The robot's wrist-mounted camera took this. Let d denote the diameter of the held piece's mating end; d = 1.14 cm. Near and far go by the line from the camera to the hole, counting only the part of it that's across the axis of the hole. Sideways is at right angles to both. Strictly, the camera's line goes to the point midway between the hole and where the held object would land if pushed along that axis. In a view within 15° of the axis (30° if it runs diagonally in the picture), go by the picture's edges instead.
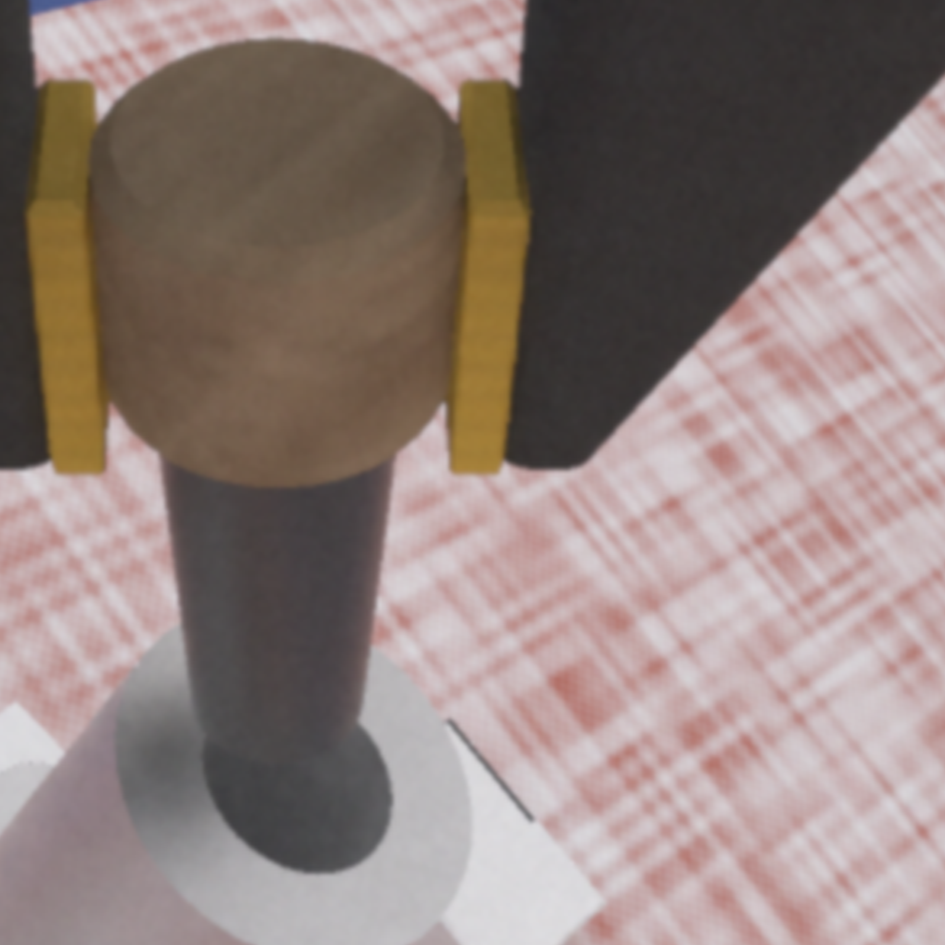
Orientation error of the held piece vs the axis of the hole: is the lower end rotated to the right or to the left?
right
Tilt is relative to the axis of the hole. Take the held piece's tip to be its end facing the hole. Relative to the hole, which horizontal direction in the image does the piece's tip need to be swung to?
Left
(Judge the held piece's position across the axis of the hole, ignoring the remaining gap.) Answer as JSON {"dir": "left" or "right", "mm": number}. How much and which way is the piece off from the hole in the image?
{"dir": "left", "mm": 4.0}
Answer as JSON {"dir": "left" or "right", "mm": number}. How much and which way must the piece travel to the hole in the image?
{"dir": "right", "mm": 4.0}
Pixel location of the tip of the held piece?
(277, 693)
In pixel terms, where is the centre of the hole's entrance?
(299, 776)
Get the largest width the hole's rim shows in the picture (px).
211 px
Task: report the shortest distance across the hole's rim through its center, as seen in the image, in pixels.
166 px
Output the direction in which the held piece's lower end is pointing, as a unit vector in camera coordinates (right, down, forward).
[0.00, 0.67, 0.75]
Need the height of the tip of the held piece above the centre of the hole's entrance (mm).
5.0 mm
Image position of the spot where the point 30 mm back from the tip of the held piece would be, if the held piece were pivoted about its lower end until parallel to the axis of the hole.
(564, 380)
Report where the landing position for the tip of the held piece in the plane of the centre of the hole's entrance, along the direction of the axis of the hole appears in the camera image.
(239, 735)
